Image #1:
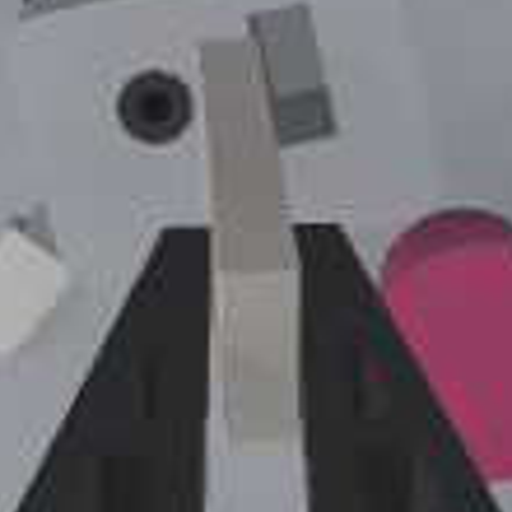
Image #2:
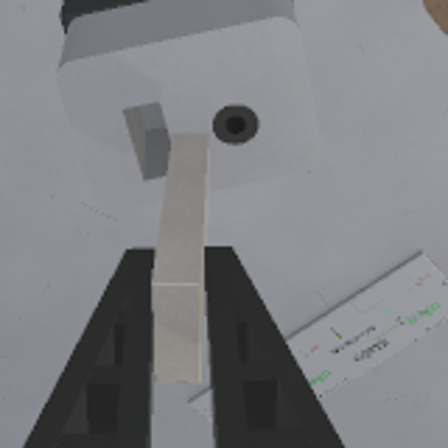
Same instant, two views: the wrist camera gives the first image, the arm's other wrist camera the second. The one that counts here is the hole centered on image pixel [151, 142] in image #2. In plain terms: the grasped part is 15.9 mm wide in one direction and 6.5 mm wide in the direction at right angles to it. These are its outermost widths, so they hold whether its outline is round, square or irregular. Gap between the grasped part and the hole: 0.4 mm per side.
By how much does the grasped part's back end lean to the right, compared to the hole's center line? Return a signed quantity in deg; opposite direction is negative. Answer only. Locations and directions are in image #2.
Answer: -3.6
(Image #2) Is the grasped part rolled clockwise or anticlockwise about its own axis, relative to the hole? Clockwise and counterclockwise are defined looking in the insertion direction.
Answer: Clockwise
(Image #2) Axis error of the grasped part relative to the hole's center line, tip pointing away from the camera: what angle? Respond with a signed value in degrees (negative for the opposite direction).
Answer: 6.8
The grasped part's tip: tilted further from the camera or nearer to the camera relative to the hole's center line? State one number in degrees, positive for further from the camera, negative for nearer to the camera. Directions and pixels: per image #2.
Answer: 6.8
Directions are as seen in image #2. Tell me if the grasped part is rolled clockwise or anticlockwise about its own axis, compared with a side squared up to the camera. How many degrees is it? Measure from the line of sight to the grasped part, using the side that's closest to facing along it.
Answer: Anticlockwise, 4.9 degrees
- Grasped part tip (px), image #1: (229, 105)
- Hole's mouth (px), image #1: (293, 75)
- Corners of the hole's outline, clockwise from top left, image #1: (246, 15), (307, 1), (339, 135), (278, 148)
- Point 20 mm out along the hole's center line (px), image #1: (299, 132)
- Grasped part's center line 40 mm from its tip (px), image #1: (254, 303)
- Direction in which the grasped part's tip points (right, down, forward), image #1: [-0.09, -0.30, 0.95]
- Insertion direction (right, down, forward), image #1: [-0.02, -0.18, 0.98]
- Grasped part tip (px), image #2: (191, 172)
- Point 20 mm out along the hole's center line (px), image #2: (149, 202)
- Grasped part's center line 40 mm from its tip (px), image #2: (179, 299)
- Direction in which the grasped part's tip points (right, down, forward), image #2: [0.03, -0.33, 0.94]
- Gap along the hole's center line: 0.0106 m
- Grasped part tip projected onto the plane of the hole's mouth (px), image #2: (189, 141)
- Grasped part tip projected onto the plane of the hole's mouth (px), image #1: (229, 76)
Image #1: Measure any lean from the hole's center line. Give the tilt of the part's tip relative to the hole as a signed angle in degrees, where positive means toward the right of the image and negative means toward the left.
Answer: -3.3°
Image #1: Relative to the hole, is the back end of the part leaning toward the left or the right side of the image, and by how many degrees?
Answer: Toward the right side, 3.3 degrees
